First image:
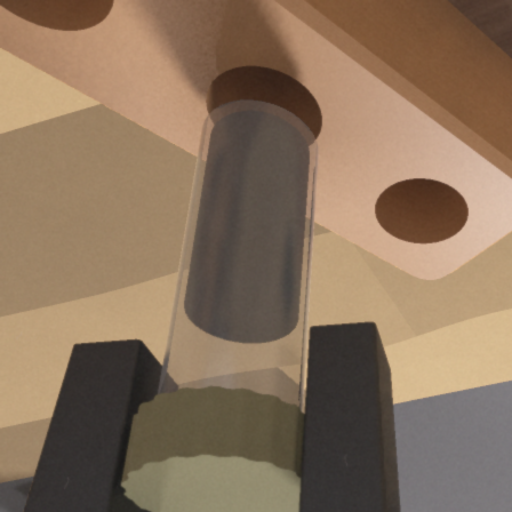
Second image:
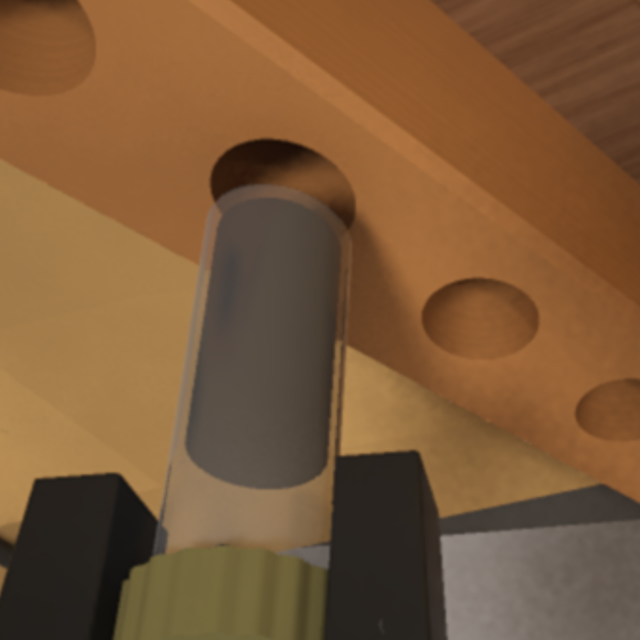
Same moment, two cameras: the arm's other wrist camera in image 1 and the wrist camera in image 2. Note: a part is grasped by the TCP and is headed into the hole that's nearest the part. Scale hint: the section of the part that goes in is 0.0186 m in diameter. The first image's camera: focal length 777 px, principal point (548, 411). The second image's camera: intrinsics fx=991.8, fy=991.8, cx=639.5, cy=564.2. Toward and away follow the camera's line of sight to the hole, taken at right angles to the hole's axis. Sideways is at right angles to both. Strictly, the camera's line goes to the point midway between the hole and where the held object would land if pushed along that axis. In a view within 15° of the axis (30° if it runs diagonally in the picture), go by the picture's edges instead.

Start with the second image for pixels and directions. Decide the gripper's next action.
It's lined up and straight, so push it straight in.
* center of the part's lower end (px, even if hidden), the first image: (261, 141)
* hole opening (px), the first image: (265, 113)
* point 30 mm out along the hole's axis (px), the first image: (250, 247)
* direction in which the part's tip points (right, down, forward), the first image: [-0.10, -0.87, 0.48]
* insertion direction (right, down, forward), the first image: [-0.09, -0.87, 0.48]
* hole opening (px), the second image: (284, 197)
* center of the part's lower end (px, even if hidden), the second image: (281, 235)
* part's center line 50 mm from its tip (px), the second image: (246, 558)
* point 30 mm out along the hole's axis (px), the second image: (266, 366)
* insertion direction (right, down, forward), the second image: [-0.10, -0.87, 0.48]
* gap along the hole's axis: 7 mm
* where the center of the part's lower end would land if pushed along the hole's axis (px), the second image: (284, 199)
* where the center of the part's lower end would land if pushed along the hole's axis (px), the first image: (265, 112)
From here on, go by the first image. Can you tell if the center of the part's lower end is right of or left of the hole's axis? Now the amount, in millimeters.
0 mm
